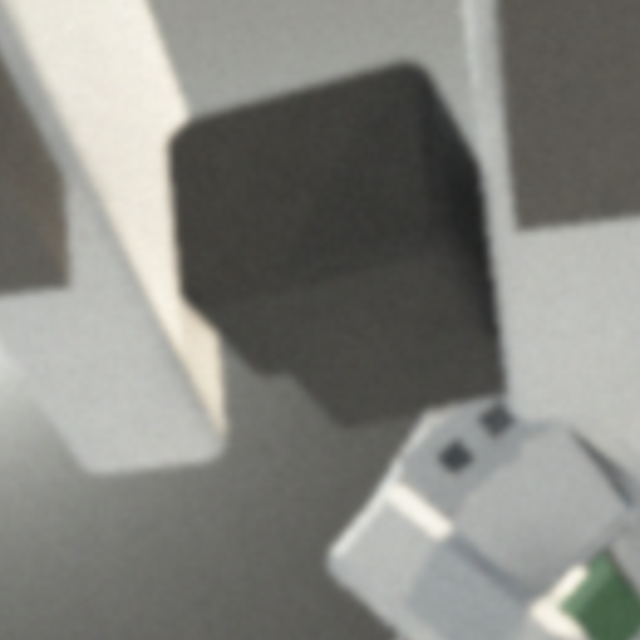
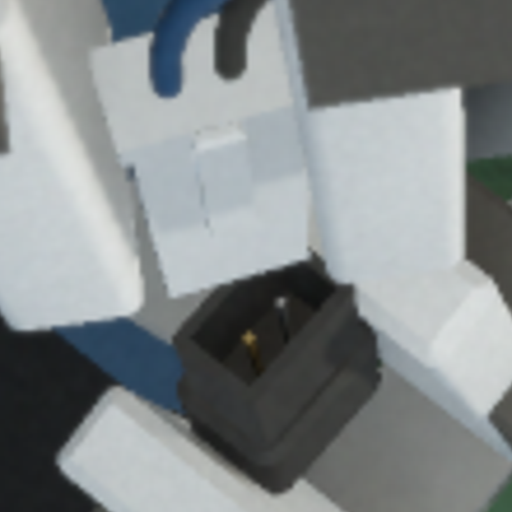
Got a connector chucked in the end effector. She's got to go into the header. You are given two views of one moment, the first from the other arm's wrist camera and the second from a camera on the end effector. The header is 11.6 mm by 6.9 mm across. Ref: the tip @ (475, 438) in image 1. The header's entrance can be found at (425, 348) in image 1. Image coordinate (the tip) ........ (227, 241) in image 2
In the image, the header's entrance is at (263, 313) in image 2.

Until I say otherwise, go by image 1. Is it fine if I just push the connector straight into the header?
Not yet. Swing the connector's tail end 3 degrees toward the bottom of the picture, pivoting on its tip. Roll it 32 degrees anticlockwise, as seen from its tail end. Shift the connector 2.2 mm toward the top of the picture. Then slide it straight in.
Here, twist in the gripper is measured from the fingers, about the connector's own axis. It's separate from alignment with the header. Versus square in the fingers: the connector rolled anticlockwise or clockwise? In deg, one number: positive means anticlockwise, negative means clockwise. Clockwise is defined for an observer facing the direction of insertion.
+10
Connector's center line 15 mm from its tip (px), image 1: (526, 493)
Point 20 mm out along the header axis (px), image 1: (502, 450)
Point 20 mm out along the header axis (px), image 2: (237, 212)
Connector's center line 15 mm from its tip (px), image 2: (213, 159)
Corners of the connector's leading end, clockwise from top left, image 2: (146, 222), (283, 183), (308, 259), (171, 299)
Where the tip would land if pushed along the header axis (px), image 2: (243, 297)
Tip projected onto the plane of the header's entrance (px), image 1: (428, 377)
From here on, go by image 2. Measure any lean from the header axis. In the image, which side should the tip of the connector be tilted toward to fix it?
Right
